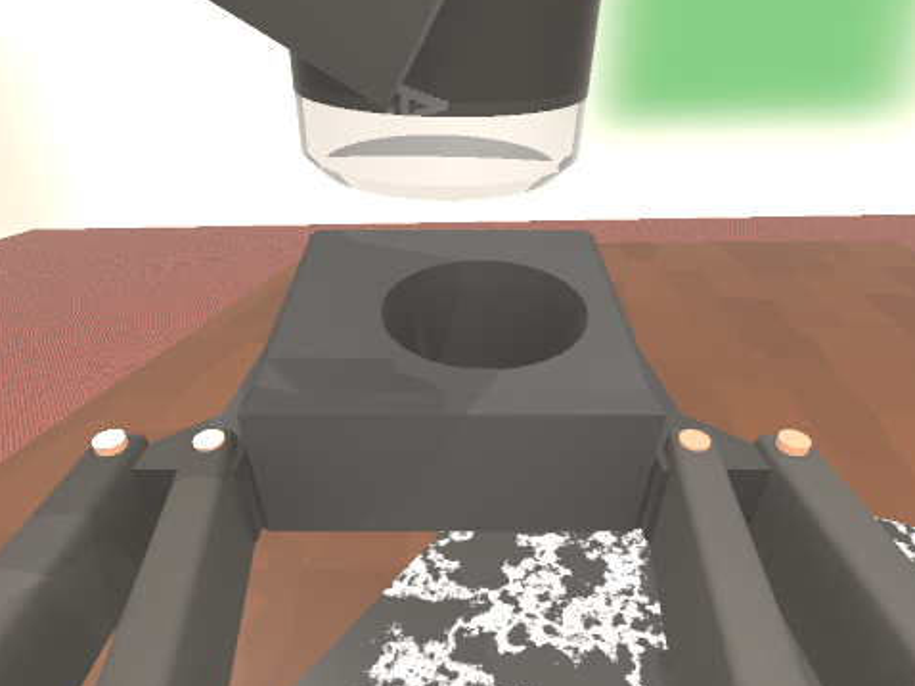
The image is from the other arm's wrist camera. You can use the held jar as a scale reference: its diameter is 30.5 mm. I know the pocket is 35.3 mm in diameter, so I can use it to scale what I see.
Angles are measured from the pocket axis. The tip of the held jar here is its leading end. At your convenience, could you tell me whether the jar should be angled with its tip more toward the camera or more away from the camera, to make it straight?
Away
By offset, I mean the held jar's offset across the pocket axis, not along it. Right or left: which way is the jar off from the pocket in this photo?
It's off to the left.
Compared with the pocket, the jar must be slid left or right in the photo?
Right
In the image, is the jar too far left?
Yes
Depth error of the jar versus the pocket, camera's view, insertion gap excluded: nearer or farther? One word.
nearer
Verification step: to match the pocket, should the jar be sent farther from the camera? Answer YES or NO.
YES
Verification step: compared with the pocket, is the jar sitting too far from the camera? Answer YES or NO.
NO
